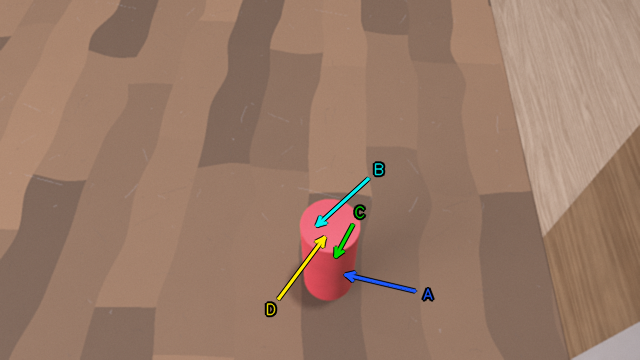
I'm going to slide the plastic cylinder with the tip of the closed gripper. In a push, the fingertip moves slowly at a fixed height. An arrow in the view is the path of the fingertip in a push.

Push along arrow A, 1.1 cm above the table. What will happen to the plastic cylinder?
It slides along, and stays upright.
